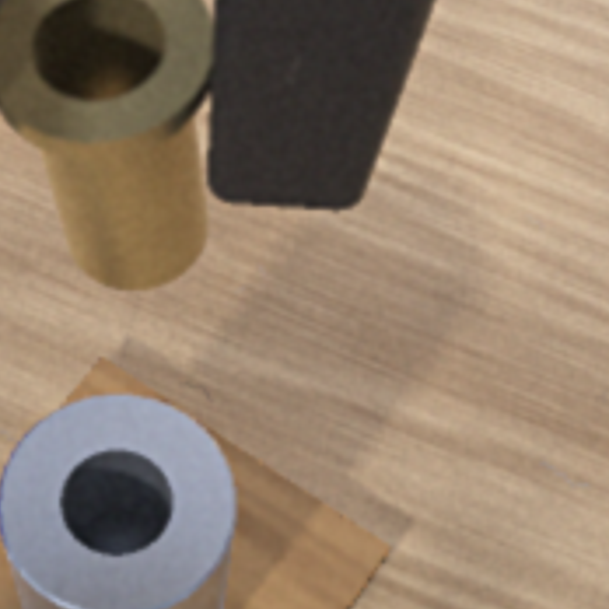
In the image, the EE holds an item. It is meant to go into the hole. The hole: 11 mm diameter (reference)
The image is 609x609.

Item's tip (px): (137, 226)
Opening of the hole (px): (116, 502)
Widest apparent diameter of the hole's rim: 113 px
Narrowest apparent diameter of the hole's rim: 105 px
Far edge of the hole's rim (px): (114, 449)
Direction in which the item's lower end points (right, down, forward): [0.10, 0.56, 0.82]
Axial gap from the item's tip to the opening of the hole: 50.4 mm
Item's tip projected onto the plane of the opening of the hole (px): (143, 471)

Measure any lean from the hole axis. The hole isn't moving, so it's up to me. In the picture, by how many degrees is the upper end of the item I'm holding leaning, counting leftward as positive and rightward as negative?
5.1°

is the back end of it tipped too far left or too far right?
left

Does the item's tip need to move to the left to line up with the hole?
Yes

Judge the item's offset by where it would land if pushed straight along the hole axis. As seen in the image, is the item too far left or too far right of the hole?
Too far right

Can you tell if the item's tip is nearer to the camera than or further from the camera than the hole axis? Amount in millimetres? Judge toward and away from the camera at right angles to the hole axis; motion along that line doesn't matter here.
Further, 3.1 mm

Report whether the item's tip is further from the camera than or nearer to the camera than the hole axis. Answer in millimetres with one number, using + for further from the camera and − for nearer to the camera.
3.1
